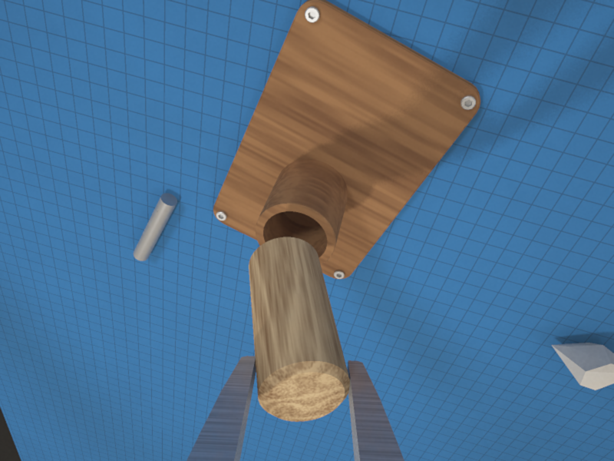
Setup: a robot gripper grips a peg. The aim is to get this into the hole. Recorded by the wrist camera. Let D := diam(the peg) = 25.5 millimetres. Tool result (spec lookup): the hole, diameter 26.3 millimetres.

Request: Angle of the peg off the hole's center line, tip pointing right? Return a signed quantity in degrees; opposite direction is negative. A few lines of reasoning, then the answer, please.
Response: Tip at (283,261)
50 mm back along its center line: (301,374)
If it were straight, that would be at (241,376)
The difference has a component of 55.7 px right
At about 3.53 px/mm, that's 55.7 / 3.53 = 15.8 mm
Its rear end leans asin(15.8 / 50) = 18° that way, so its tip points left
So: -18
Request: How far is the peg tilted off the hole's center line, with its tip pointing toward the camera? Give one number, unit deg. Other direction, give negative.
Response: -7
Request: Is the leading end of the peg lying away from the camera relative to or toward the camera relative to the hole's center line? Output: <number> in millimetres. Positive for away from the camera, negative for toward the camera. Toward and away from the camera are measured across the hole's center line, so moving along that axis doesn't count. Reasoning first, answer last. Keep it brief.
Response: Tip at (283,261), hole at (294,238)
Gap along the axis ≈ 19.7 mm
Pushed straight in, it lands at (295,229)
Its miss has a component of 8.5 px toward the camera
Scale that way ≈ 1.93 px/mm
Offset = 8.5 / 1.93 = 4.4 mm
So: -4.4
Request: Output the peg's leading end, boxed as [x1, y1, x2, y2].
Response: [254, 238, 312, 283]
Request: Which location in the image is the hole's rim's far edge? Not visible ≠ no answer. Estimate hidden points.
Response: (286,260)
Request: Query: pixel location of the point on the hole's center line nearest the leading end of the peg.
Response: (283,270)
